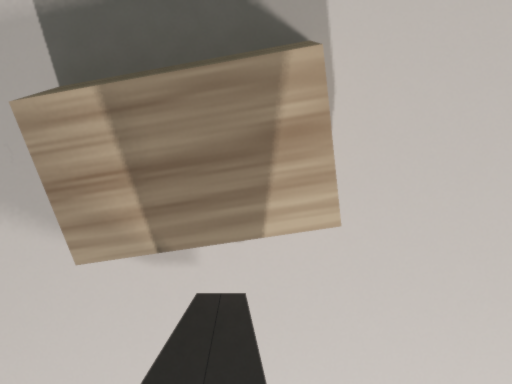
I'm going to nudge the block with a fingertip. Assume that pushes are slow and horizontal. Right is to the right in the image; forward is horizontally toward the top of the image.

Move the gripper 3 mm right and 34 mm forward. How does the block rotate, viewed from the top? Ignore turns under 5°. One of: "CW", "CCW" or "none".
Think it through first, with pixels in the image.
The push goes from (222, 304) to (233, 176).
In the image, it goes mostly up.
The center of mass is at (192, 152). Projected to the push's height, it's at (191, 156).
The push's line passes right of the center of mass.
Pushing up, right of the center of mass, turns it counterclockwise.
Answer: CCW
